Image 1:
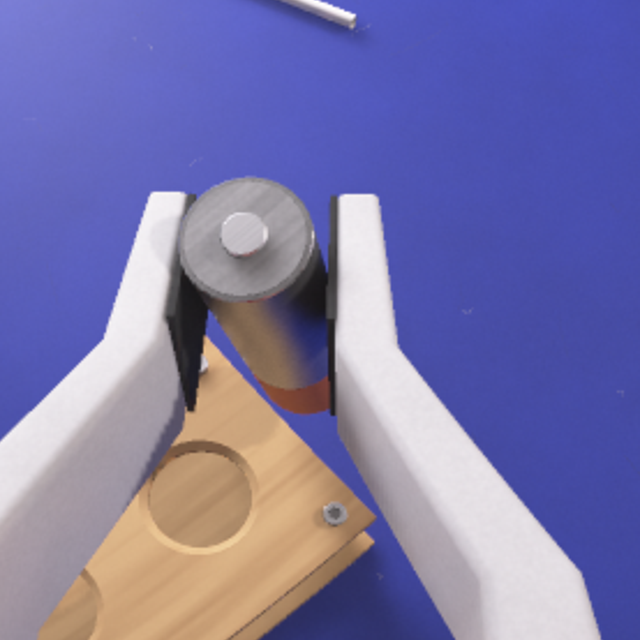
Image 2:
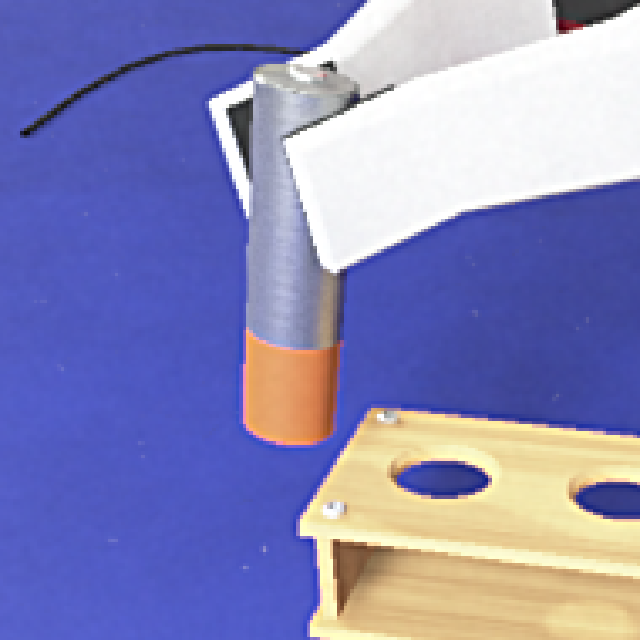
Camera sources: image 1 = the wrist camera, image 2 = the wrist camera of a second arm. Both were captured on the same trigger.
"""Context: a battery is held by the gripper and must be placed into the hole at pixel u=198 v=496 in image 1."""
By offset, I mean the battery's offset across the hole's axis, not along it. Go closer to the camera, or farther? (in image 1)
Closer.
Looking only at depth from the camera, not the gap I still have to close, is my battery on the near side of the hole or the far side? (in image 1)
It's on the far side.
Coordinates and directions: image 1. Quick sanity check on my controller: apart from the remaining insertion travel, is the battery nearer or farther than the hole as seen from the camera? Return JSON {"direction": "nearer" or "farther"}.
{"direction": "farther"}
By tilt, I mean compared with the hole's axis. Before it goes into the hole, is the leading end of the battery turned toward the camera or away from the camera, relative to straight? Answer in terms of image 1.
away
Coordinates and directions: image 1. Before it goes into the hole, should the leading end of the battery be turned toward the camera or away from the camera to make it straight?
toward
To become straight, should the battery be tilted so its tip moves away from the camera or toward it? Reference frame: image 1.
It should be tilted so its tip moves toward the camera.
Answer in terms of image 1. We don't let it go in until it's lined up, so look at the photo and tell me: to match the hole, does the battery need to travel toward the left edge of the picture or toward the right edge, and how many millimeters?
Toward the left edge, 26.9 mm
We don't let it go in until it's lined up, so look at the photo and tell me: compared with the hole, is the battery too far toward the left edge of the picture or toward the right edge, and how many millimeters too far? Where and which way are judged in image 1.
Toward the right edge, 26.9 mm
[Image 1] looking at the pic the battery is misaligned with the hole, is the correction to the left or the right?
to the left
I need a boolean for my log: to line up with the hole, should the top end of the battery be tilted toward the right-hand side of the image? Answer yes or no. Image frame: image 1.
yes
